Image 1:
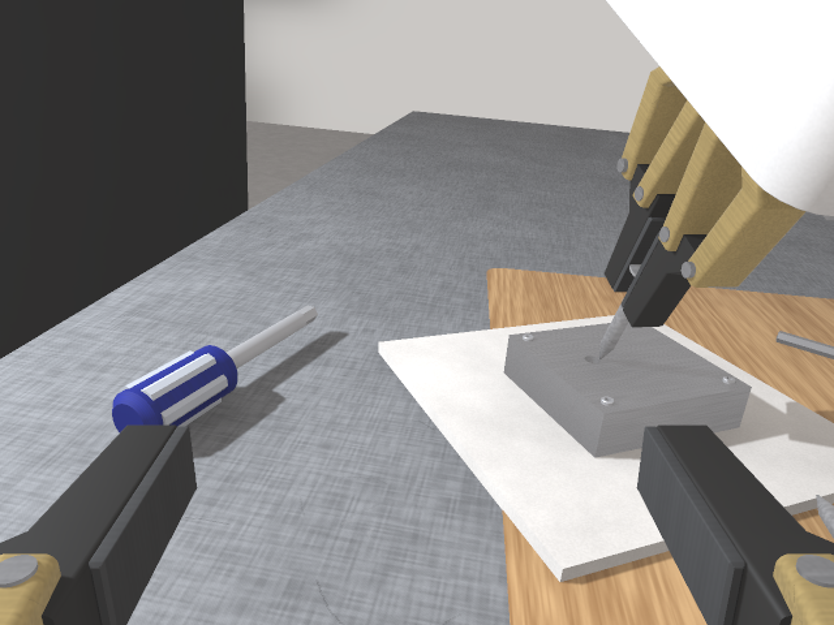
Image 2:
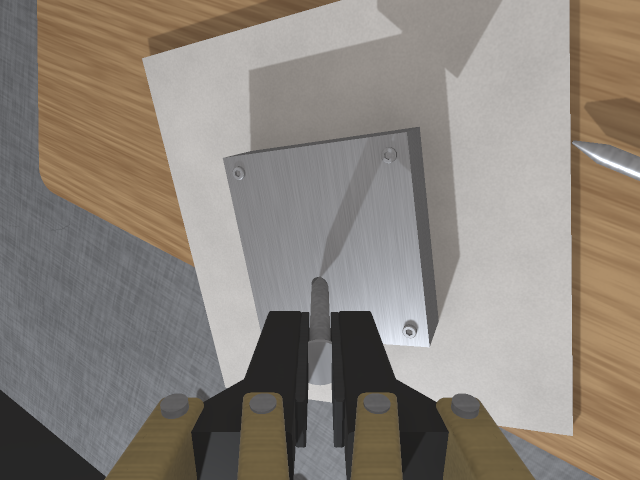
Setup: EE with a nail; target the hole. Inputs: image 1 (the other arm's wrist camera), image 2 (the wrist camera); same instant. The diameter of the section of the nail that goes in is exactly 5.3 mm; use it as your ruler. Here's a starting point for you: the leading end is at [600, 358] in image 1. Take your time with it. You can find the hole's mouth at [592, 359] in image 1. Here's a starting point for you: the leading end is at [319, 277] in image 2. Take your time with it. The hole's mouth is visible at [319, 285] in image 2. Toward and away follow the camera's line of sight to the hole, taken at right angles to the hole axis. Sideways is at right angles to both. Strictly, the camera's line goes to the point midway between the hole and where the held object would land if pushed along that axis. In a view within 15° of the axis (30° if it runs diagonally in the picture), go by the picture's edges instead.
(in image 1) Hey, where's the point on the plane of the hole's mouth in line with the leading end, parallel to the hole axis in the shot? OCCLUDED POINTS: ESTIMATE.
[599, 359]
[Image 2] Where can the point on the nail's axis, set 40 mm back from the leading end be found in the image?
[319, 347]
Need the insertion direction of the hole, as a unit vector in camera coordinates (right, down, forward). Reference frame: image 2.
[0.40, -0.31, 0.86]
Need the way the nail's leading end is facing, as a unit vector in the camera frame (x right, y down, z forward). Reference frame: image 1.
[-0.15, 0.68, 0.72]
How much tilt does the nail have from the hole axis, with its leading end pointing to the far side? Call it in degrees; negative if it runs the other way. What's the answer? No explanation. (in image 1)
21
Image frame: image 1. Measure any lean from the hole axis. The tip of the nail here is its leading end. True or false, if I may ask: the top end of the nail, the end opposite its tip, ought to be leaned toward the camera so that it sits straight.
False
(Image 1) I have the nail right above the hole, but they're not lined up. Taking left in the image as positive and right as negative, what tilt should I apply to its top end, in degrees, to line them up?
12°
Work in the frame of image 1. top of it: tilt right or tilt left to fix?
left
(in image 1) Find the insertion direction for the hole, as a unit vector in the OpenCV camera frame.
[-0.07, 0.92, 0.39]
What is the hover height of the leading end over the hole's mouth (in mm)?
0.3 mm
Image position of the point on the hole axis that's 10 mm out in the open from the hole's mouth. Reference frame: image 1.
[597, 335]
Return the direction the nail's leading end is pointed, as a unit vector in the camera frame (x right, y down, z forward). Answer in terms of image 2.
[0.00, -0.34, 0.94]
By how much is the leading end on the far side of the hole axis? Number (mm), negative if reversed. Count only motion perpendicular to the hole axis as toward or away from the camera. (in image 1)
1.4
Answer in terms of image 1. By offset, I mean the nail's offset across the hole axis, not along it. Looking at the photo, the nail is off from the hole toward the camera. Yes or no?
No
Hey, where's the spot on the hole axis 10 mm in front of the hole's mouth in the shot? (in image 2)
[306, 298]
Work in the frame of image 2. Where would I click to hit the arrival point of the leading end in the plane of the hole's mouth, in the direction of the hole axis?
[320, 277]
